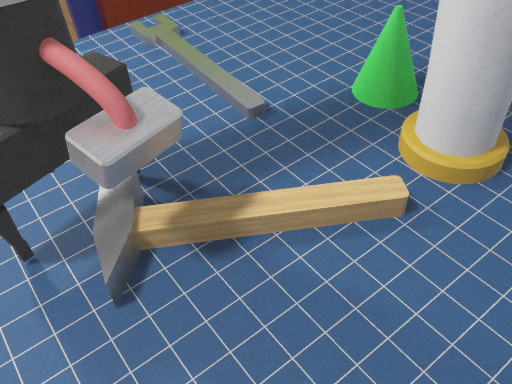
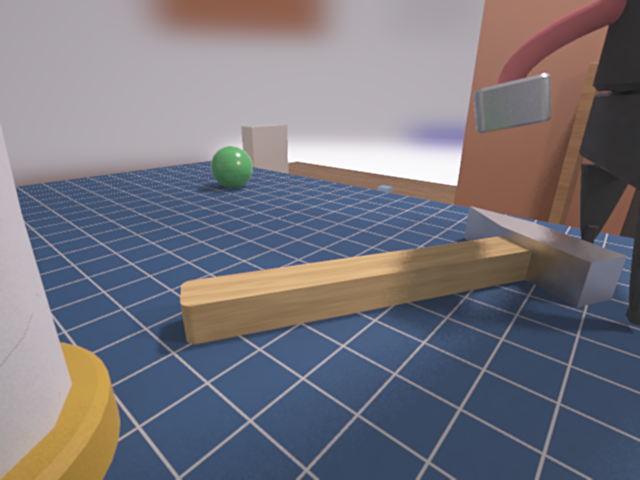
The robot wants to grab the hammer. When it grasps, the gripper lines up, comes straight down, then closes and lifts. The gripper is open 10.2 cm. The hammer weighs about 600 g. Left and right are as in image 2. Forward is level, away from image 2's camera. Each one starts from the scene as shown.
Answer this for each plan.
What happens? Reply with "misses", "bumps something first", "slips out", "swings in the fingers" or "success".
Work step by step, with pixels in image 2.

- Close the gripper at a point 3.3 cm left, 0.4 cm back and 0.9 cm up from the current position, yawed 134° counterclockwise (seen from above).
Open fingertips: [499, 277] and [618, 254]
Their height above the table: 1.4 cm
Way in: clear.
The fingers overlap it by 1.4 cm from their tips.
Width at the pads: 2.7 cm
Once gripped, the pads press on it head-on.
Weight: about 600 g
Center of mass: [518, 254], 2.6 cm horizontally from the middle of where it's gripped
The pads can hold that.
Answer: success

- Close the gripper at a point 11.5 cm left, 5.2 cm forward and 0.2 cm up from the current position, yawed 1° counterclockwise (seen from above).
Open fingertips: [393, 267] and [418, 221]
Their height above the table: 0.7 cm
Way in: a finger hits the hammer at [396, 253].
Answer: bumps something first

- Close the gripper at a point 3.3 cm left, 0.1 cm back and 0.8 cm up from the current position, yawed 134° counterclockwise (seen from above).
Open fingertips: [495, 276] and [613, 254]
Their height above the table: 1.3 cm
Way in: clear.
The fingers overlap it by 1.5 cm from their tips.
Width at the pads: 2.7 cm
Once gripped, the pads press on it head-on.
Weight: about 600 g
Center of mass: [518, 254], 2.2 cm horizontally from the middle of where it's gripped
The pads can hold that.
Answer: success
